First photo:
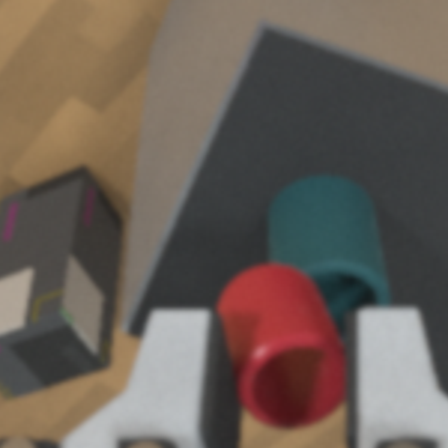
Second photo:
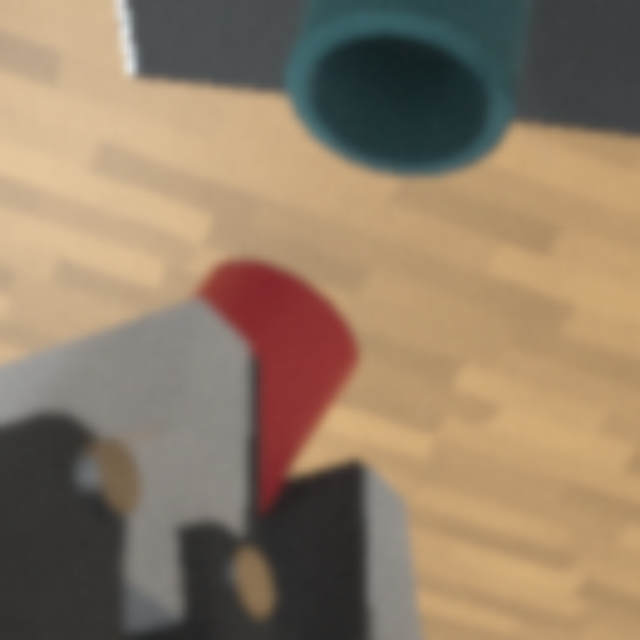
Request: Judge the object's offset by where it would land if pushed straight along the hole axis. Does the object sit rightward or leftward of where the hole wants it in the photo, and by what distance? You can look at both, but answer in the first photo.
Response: Leftward, 10 mm
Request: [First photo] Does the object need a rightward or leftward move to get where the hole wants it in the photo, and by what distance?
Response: Rightward, 10 mm
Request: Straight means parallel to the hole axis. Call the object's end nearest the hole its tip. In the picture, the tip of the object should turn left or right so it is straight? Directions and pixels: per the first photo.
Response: right
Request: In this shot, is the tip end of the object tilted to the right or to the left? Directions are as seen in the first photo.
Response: It's tilted to the left.
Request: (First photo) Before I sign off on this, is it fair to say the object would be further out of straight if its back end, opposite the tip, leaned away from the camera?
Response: No
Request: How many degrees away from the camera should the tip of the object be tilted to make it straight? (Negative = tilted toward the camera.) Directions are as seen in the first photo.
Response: -14°
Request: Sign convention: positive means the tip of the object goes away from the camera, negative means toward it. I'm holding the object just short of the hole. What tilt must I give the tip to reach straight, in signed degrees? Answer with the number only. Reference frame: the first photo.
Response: -14
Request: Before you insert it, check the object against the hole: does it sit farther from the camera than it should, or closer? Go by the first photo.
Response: Closer
